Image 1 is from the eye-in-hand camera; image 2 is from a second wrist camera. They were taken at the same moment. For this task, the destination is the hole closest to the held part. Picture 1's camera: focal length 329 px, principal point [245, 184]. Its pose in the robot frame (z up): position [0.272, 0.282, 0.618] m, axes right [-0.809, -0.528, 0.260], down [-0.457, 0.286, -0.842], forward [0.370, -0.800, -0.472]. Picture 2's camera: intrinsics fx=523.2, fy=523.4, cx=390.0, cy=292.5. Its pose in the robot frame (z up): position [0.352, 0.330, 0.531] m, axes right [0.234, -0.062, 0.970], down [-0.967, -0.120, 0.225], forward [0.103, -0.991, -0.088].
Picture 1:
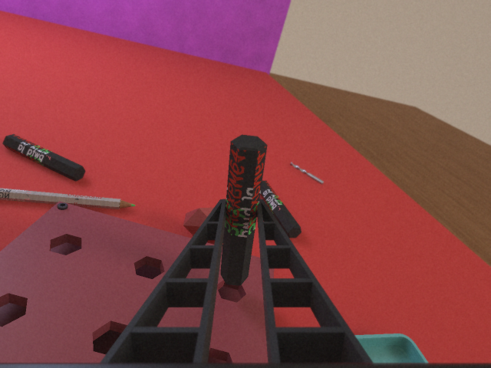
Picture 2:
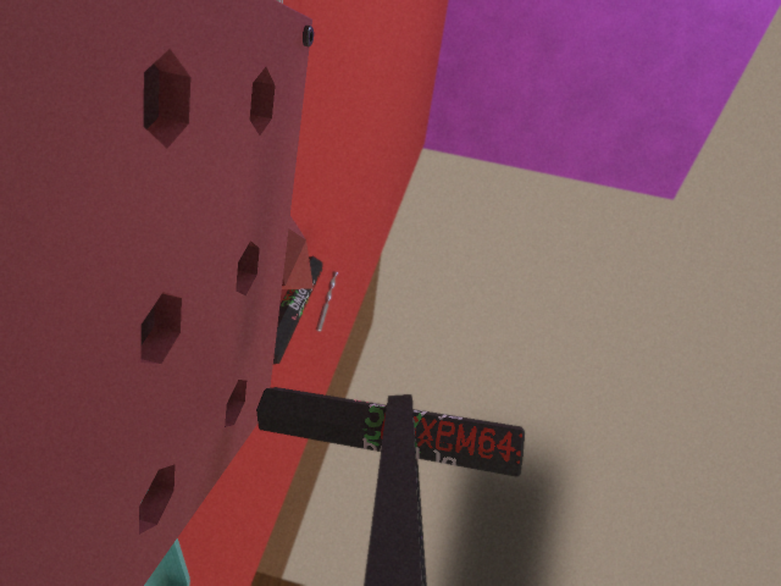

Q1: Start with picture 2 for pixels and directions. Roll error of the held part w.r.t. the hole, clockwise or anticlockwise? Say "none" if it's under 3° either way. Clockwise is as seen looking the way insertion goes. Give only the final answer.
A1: anticlockwise
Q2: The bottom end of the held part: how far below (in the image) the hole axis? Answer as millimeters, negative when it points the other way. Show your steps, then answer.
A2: Leading end at [265, 407], hole at [236, 402]
Gap along the axis ≈ 10.5 mm
Pushed straight in, it lands at [236, 400]
Its miss has a component of 2.9 px toward the top of the picture
Scale that way ≈ 3.02 px/mm
Offset = 2.9 / 3.02 = 1.0 mm
So: -1.0
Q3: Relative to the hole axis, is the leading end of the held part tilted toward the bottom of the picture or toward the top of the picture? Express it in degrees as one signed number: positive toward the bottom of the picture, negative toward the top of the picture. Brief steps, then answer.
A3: Leading end at [265, 407]
50 mm back along its center line: [408, 432]
If it were straight, that would be at [407, 444]
The difference has a component of 11.6 px toward the top of the picture
At about 3.16 px/mm, that's 11.6 / 3.16 = 3.7 mm
Its tail end leans asin(3.7 / 50) = 4° that way, so its leading end points toward the bottom of the picture
So: +4
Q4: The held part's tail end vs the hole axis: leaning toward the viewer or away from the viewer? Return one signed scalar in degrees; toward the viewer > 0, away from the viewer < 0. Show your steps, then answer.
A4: If it were straight, the held part would be seen about 75° from end-on
It's seen about 66° from end-on
Its tail end leans 75 - 66 = 9° toward the viewer, so its leading end points away from the viewer
So: +9
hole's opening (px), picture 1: [231, 289]
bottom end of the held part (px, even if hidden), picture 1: [234, 276]
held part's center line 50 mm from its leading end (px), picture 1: [241, 207]
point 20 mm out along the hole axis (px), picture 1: [239, 265]
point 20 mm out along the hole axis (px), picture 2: [291, 417]
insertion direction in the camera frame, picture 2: [-0.97, -0.23, 0.09]
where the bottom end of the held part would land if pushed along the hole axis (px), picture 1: [229, 289]
